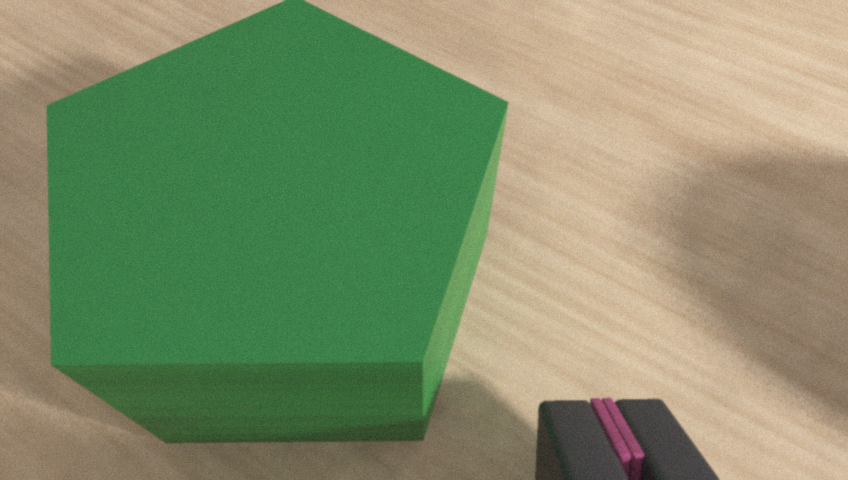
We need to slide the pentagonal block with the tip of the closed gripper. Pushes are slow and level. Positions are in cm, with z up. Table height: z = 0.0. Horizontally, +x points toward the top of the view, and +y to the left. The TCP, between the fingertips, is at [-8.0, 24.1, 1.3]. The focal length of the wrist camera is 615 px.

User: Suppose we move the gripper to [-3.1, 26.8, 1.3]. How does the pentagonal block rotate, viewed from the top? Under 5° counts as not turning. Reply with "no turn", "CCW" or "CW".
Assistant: CCW

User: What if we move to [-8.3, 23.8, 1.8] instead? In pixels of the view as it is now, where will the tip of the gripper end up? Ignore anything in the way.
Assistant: [626, 455]

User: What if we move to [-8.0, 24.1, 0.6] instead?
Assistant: [587, 455]

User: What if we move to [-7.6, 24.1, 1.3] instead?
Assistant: [593, 426]
